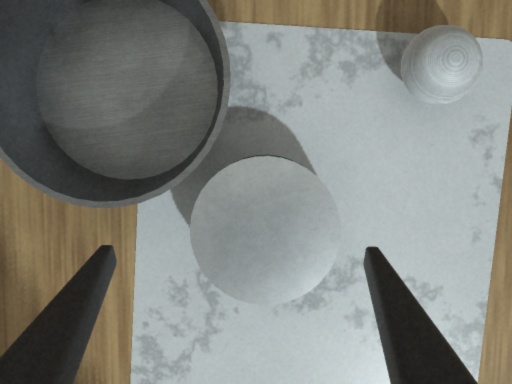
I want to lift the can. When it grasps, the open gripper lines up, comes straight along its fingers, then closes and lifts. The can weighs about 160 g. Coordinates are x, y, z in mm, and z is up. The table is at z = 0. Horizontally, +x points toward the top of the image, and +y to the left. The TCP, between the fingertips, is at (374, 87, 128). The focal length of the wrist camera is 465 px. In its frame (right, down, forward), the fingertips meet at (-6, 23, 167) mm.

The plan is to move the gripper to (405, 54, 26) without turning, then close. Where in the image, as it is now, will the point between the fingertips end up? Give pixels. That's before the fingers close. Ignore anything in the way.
(307, 159)

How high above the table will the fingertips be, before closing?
26 mm

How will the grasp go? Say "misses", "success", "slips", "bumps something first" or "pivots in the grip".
bumps something first

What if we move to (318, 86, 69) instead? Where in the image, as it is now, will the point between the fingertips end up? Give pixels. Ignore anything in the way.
(249, 336)

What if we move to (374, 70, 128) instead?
(286, 255)

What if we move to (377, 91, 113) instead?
(231, 240)

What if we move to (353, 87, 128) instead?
(239, 311)

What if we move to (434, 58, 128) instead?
(320, 86)

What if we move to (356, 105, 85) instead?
(205, 271)

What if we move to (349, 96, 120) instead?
(216, 314)

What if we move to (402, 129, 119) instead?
(126, 175)
